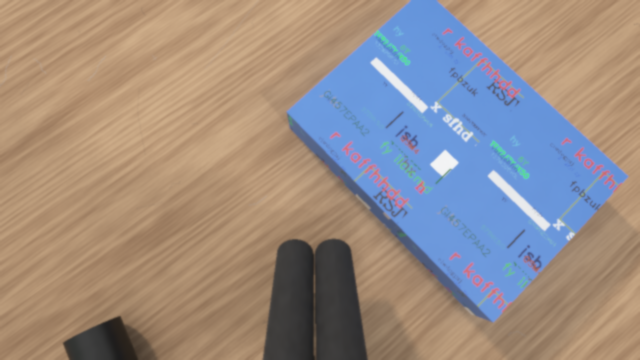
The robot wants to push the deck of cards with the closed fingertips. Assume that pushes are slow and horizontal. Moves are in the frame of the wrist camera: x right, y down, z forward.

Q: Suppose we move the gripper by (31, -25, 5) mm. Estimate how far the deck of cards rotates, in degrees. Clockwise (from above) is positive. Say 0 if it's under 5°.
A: 0
